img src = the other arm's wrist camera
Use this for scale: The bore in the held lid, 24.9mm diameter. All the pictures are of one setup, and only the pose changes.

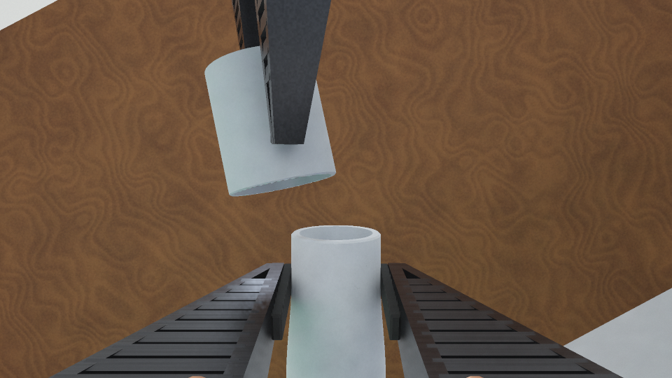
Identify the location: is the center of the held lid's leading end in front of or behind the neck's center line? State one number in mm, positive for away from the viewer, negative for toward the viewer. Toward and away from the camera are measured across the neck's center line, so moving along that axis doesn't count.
-2.5
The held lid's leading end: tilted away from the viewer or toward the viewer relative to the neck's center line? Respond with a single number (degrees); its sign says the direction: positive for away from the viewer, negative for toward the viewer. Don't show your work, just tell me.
-9.0
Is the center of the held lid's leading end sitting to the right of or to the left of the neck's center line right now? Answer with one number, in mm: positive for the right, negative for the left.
-13.4
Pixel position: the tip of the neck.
[336, 232]

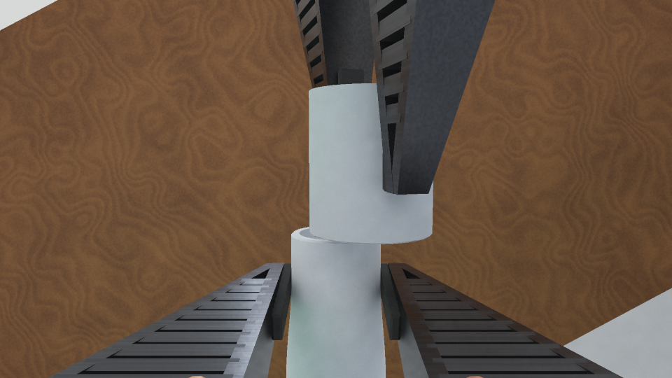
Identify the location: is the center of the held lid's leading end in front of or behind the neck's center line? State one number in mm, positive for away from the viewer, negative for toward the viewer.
-16.8
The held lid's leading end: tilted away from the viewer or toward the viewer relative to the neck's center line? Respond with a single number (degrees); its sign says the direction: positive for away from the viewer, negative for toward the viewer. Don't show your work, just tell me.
0.0
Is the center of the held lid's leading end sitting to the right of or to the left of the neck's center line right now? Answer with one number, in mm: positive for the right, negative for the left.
8.4
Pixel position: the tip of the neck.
[336, 232]
